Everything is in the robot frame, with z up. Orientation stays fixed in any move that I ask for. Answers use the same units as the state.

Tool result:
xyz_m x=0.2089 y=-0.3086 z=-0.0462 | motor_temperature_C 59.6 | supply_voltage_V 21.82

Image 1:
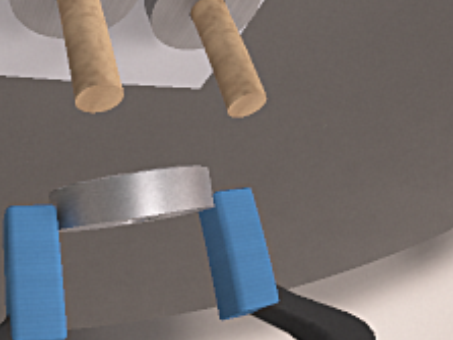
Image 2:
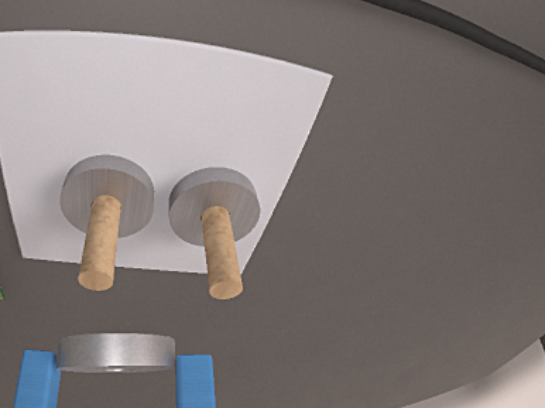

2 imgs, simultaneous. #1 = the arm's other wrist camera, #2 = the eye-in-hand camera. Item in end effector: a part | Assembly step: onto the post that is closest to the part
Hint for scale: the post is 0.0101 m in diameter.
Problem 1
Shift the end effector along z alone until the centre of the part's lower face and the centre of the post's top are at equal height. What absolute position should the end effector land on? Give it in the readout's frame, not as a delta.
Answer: x=0.2089 y=-0.3086 z=-0.0613
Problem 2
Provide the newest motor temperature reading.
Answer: 59.6 C
